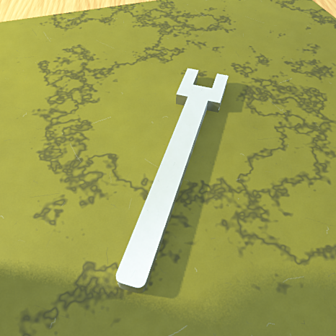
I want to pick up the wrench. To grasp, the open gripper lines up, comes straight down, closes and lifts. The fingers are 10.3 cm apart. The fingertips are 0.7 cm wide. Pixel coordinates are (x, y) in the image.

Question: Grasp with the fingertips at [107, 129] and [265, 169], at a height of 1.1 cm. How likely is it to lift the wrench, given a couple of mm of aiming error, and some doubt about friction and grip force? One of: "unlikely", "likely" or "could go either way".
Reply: unlikely
